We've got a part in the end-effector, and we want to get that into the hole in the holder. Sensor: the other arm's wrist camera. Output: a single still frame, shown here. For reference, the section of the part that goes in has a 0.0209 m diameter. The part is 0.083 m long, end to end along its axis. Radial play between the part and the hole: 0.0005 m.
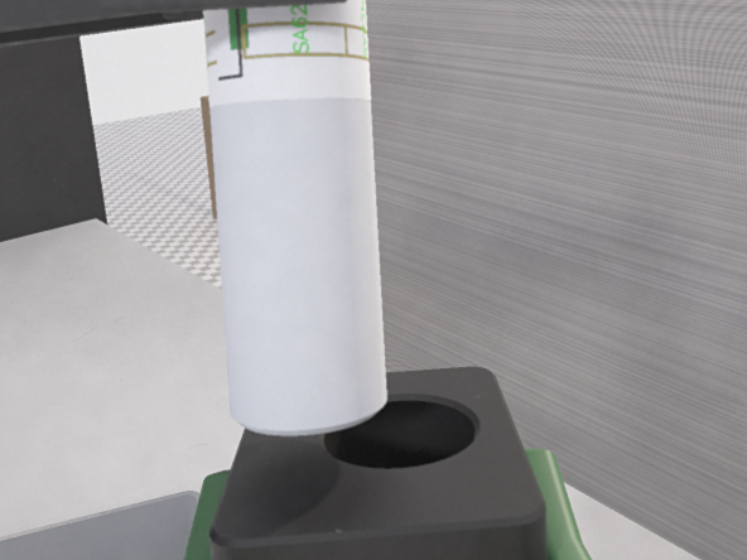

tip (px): (309,410)
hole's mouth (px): (399,427)
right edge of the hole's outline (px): (473,420)
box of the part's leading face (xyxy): [238, 389, 378, 435]
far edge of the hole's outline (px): (393,396)
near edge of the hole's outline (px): (406,464)
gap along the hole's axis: 6.2 mm
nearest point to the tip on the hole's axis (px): (396,386)
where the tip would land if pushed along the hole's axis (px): (313,453)
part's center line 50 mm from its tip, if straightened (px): (278,32)
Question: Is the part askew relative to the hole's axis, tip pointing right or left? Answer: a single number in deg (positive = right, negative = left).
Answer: -1
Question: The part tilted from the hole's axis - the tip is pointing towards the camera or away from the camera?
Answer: towards
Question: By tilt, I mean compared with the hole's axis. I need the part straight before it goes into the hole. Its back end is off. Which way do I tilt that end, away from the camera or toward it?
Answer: Toward the camera.
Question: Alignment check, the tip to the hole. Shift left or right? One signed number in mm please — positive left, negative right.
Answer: -12.2
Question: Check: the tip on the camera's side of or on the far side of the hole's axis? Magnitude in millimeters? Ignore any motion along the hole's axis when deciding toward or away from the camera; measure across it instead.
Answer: camera's side, 5.3 mm
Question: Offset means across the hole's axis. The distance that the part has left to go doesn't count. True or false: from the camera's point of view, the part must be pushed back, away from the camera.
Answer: True
